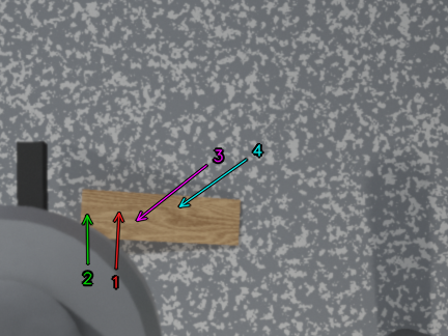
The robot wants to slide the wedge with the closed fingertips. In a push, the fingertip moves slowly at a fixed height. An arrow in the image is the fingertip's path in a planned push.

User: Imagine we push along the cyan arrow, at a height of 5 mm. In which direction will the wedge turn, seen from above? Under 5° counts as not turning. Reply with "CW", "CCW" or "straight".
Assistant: CW
